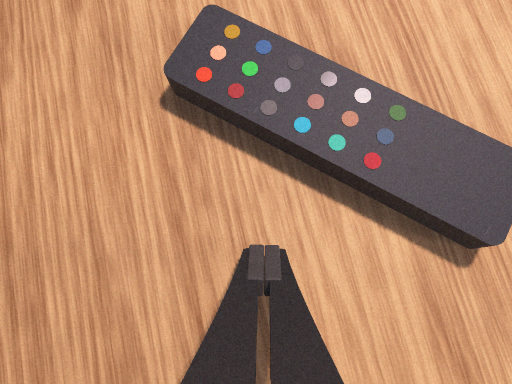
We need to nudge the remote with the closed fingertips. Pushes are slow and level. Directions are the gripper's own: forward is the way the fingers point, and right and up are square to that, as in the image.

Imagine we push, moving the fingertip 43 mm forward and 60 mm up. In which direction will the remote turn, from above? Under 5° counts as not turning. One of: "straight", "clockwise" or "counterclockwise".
clockwise

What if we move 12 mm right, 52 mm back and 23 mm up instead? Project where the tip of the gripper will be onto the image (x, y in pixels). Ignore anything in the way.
(310, 285)

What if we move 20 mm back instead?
(264, 281)

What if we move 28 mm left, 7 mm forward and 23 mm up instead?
(195, 193)
